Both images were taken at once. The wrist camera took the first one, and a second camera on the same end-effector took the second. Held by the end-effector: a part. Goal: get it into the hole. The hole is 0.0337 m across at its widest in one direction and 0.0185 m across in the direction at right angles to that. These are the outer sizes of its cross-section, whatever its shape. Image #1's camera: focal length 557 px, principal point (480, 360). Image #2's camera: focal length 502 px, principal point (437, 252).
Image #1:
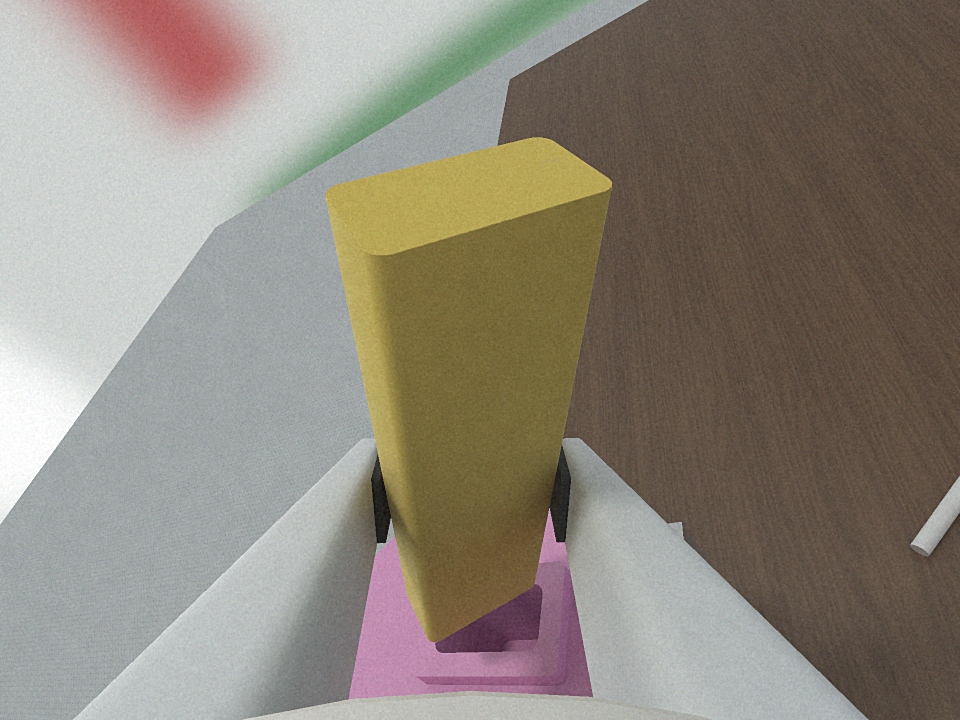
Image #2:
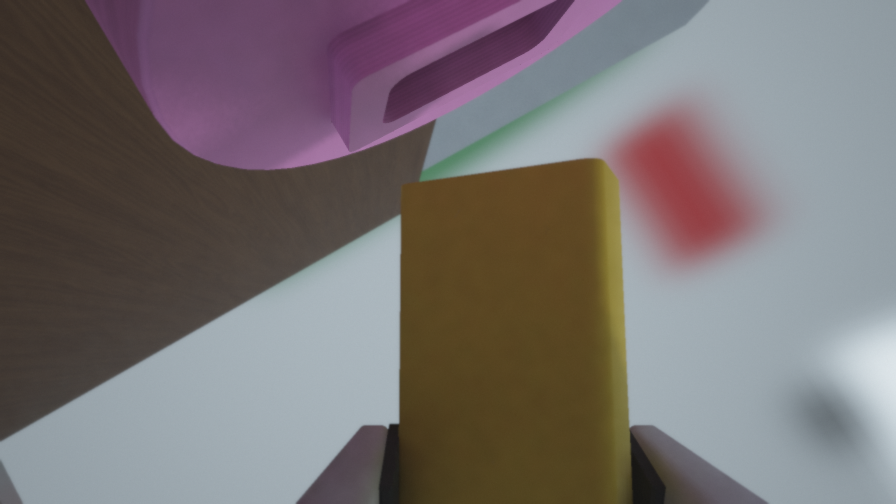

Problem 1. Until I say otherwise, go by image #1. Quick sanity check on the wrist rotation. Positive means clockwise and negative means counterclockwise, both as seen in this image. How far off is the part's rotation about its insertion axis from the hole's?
-39°
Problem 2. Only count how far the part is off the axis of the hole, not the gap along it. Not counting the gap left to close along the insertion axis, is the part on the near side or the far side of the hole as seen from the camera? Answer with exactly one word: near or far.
near
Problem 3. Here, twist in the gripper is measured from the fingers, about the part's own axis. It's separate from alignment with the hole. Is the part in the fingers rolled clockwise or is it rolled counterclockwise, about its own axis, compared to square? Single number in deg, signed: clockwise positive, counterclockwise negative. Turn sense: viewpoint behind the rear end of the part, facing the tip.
-29
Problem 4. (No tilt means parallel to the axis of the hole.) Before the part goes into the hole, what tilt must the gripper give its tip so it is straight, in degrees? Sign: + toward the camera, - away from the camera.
+27°
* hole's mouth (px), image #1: (487, 618)
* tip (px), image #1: (471, 586)
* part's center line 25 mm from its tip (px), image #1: (471, 541)
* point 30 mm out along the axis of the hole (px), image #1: (430, 567)
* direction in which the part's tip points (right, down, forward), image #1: [-0.01, 0.70, 0.71]
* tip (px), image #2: (507, 184)
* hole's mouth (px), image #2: (476, 61)
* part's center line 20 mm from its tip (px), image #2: (509, 312)
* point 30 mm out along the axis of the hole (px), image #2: (571, 223)
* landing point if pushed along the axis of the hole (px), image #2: (445, 76)
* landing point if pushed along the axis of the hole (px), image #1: (506, 618)
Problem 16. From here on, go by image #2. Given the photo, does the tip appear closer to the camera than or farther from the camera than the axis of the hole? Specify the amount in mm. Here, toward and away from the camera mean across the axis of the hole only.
2.8 mm closer
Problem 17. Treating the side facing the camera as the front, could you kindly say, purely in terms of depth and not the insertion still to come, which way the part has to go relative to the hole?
Toward the back
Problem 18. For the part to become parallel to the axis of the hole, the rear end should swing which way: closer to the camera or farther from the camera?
farther
